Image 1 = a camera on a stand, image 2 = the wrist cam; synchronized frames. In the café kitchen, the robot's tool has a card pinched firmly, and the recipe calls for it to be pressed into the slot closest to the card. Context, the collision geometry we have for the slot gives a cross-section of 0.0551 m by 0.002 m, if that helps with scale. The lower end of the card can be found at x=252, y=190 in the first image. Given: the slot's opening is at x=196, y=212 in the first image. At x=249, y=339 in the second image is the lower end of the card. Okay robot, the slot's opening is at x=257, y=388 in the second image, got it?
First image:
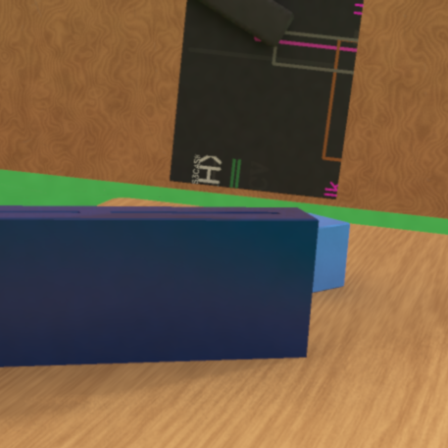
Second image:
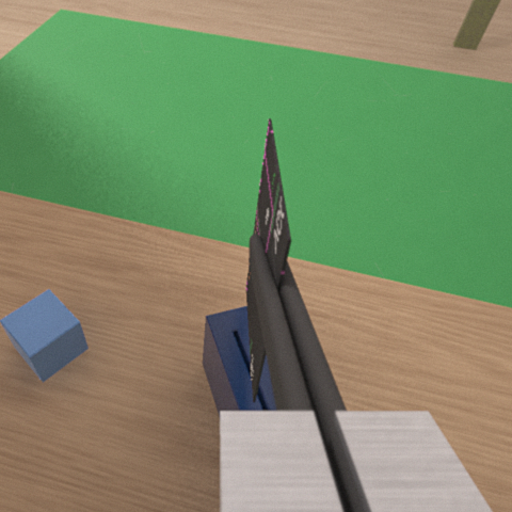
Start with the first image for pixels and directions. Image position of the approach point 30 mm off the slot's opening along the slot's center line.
x=202, y=118
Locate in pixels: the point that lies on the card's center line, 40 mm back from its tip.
x=267, y=62
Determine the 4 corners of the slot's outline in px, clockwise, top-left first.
x=113, y=211, x=275, y=212, x=277, y=213, x=114, y=212
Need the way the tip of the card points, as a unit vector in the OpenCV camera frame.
[-0.11, 0.95, 0.29]
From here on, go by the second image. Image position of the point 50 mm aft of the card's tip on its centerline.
x=263, y=258
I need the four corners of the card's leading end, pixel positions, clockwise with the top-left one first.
x=245, y=290, x=247, y=290, x=254, y=399, x=252, y=399
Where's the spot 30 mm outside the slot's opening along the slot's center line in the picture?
x=268, y=352
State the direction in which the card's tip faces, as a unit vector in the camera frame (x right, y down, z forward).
[-0.03, 0.69, 0.72]
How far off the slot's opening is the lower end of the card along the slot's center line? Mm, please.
7.8 mm
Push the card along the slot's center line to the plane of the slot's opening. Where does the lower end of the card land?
x=247, y=348
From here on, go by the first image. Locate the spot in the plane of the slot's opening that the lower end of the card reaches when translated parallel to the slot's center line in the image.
x=250, y=214
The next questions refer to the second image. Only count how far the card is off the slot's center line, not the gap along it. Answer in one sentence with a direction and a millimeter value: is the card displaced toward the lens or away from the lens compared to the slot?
It is displaced 15.9 mm away from the lens.
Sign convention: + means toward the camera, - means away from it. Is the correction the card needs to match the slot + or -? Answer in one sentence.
The correction is +.
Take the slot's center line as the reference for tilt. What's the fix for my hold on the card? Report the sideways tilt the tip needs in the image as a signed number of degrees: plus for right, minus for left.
-1.8°
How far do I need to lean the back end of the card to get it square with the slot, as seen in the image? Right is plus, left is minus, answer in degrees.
1.8°
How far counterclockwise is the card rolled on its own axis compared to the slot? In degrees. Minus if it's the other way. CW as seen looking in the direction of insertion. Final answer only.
-17.8
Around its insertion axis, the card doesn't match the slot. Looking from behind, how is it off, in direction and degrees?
Clockwise by 17.8°
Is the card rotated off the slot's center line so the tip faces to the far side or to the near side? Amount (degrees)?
Near side, 2.2°
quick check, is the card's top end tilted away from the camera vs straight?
yes
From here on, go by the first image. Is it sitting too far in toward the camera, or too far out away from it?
Too far out away from it
